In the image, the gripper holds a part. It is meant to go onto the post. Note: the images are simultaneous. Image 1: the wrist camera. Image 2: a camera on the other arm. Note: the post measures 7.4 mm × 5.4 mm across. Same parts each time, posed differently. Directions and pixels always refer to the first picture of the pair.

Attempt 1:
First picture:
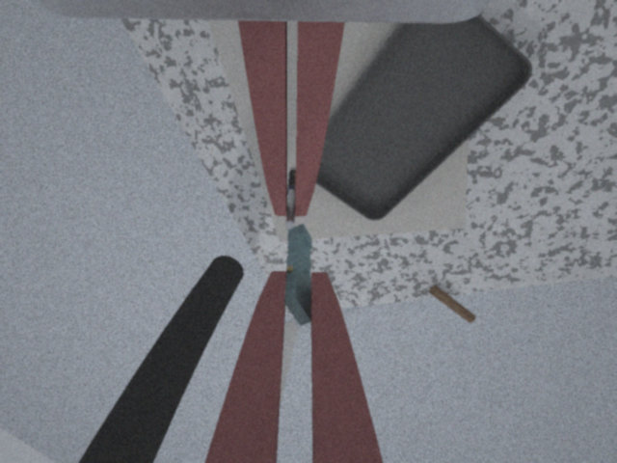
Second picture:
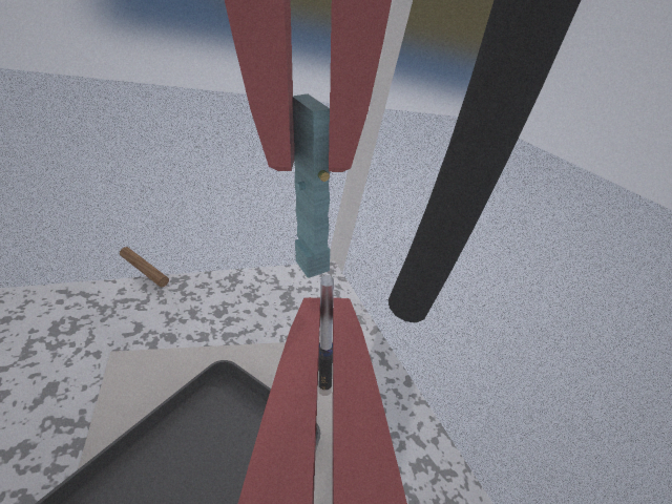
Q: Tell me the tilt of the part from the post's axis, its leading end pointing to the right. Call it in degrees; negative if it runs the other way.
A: 0
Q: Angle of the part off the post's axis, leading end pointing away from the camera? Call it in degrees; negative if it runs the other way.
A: +7
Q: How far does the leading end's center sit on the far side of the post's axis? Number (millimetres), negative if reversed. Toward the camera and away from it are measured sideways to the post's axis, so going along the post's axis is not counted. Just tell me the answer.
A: +1

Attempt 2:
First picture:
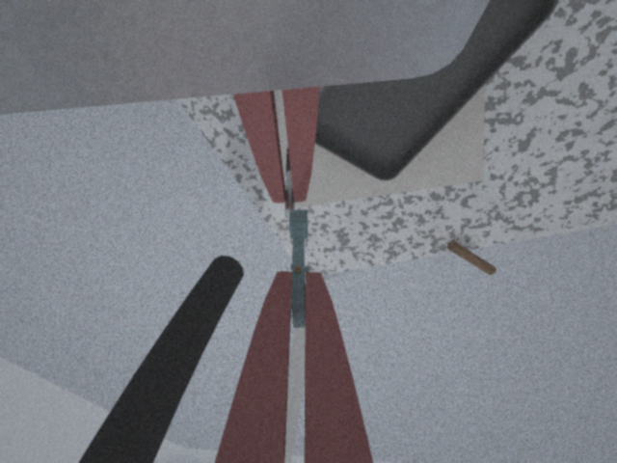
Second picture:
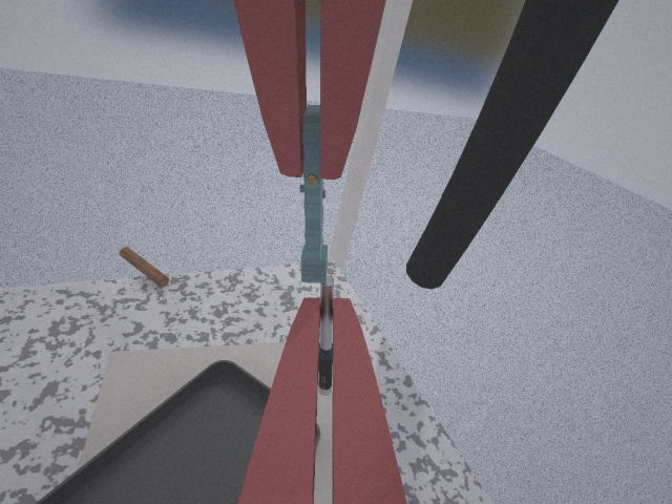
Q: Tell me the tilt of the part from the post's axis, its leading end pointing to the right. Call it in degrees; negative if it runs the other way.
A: 0
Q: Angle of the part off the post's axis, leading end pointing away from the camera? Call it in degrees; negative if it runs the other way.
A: 0
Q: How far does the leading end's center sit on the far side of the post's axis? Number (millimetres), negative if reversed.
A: +1

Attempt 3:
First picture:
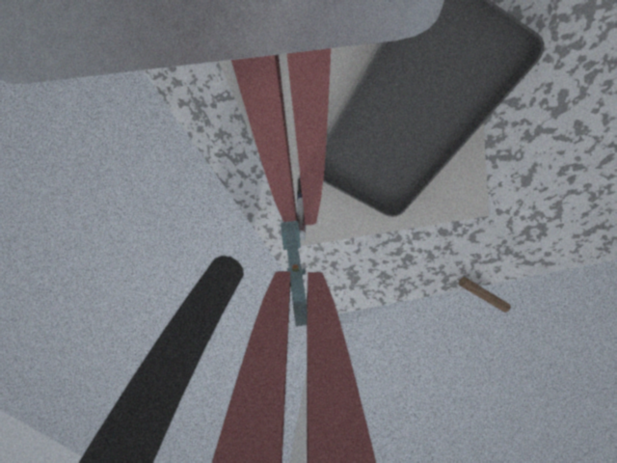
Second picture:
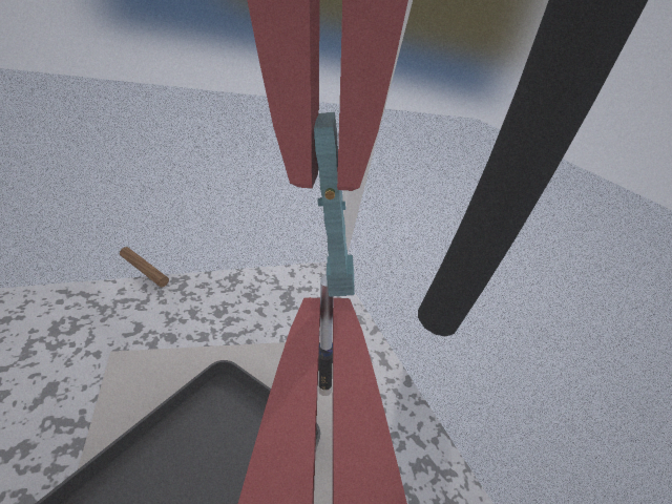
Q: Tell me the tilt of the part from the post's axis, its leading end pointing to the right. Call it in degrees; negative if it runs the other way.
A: -6
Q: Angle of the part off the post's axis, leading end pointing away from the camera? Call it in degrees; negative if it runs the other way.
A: +3
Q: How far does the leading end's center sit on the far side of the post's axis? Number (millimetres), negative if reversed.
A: -6

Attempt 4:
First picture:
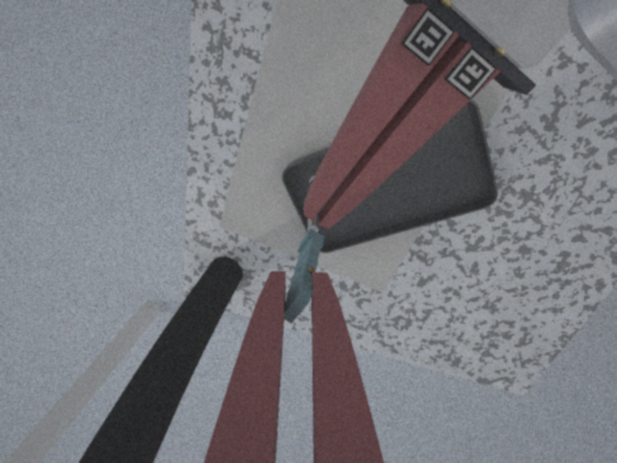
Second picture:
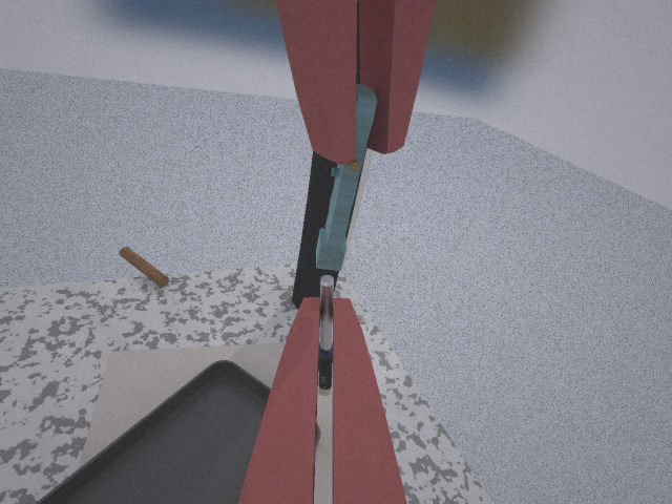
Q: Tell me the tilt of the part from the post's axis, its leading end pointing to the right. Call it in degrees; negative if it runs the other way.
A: +5
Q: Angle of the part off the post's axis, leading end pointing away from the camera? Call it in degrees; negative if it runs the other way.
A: +8
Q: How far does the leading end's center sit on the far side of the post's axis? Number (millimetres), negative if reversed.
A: 0

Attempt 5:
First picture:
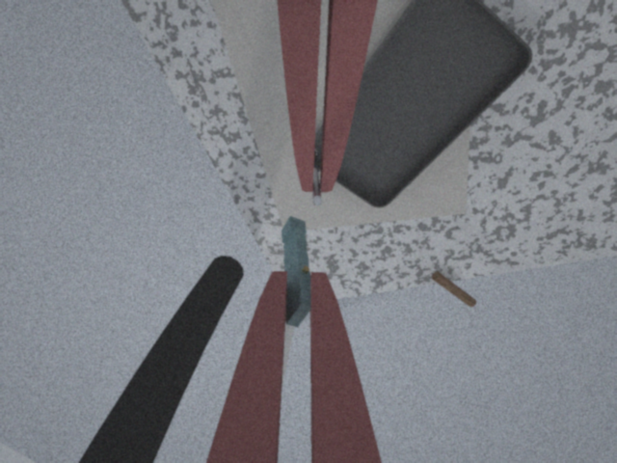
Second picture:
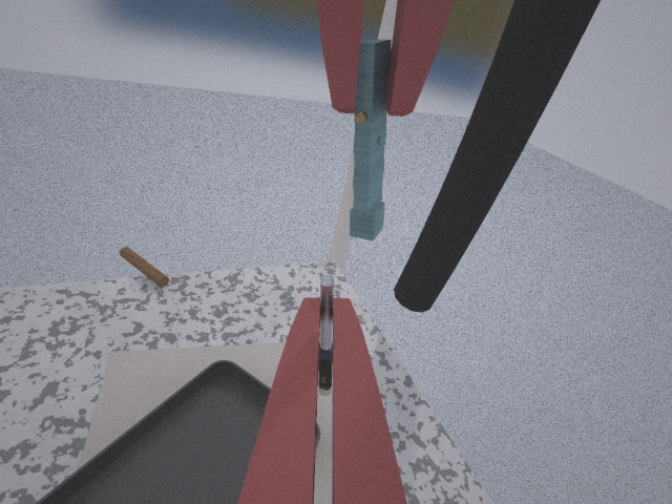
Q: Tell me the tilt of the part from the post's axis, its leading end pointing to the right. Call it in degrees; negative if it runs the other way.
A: -2
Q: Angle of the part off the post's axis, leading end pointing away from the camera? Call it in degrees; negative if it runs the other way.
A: 0
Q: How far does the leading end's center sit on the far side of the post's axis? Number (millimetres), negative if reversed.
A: +2
